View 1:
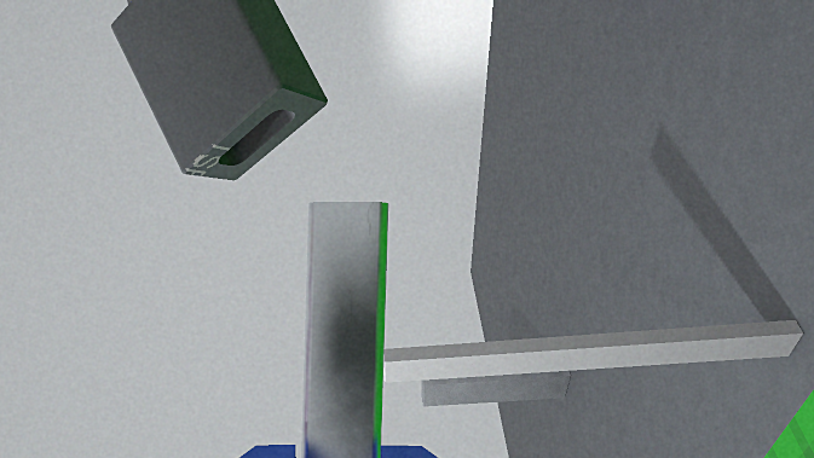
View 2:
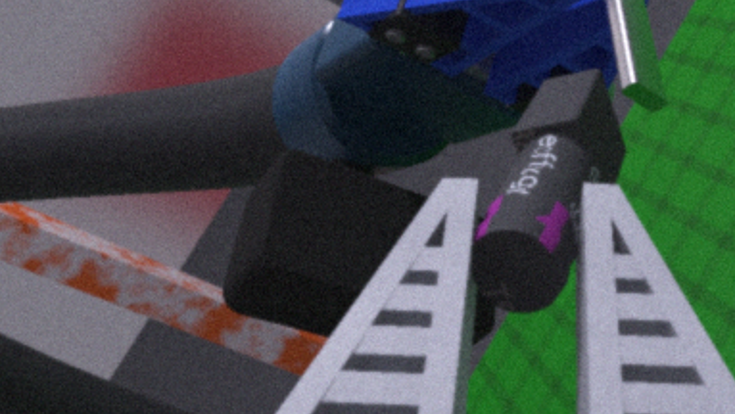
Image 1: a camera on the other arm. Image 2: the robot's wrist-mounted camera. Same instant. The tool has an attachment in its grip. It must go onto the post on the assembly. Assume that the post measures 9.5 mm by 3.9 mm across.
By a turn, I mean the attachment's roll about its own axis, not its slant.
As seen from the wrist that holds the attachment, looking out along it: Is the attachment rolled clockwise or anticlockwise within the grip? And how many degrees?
anticlockwise, 21°

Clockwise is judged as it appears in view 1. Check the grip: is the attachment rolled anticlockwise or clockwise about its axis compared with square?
clockwise

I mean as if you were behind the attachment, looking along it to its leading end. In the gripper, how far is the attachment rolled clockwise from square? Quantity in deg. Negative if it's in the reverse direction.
-21

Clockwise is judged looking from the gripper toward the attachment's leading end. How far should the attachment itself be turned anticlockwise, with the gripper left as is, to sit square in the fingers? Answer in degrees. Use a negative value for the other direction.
-21

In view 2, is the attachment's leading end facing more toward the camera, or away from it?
away
